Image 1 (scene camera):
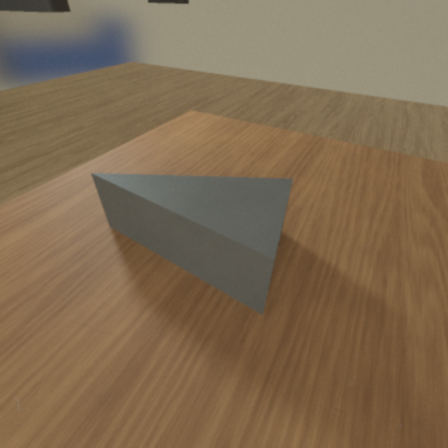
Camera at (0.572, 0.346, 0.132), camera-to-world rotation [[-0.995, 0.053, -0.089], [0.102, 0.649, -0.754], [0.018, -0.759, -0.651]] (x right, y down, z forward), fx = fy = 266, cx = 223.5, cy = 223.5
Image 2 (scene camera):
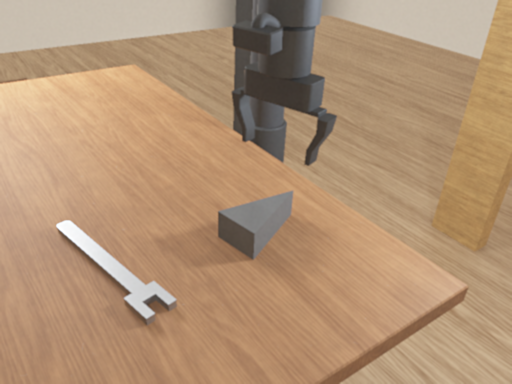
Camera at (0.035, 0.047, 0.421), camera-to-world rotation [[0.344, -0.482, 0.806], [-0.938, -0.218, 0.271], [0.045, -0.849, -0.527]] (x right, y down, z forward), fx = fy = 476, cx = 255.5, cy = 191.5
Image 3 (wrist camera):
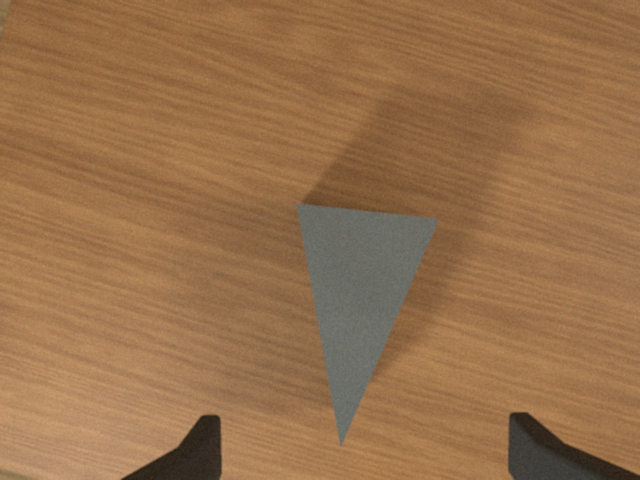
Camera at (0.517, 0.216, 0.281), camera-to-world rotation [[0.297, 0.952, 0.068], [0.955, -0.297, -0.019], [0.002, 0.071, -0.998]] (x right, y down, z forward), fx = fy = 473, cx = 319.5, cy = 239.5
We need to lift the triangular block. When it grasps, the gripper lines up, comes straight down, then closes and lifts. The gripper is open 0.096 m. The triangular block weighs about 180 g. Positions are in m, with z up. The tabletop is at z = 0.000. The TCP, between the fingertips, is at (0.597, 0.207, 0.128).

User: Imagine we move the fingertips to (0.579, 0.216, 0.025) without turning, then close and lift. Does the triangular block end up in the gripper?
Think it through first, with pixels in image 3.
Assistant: Open fingertips: (264, 315) and (439, 313)
Their height above the table: 0.025 m
Way in: clear.
The fingers overlap it by 0.020 m from their tips.
Width at the pads: 0.043 m
Once gripped, the pads press on it about 15° from head-on.
Weight: about 180 g
Center of mass: (355, 284), 0.016 m horizontally from the middle of where it's gripped
The pads can hold that.
Answer: Yes.

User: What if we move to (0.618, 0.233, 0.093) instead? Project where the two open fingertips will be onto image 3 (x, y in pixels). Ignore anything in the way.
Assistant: (316, 430) and (549, 428)

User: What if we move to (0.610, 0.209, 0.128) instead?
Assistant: (238, 477) and (524, 475)

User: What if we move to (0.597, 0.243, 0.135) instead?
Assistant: (326, 424) and (627, 421)

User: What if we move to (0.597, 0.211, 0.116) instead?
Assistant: (240, 425) and (506, 423)
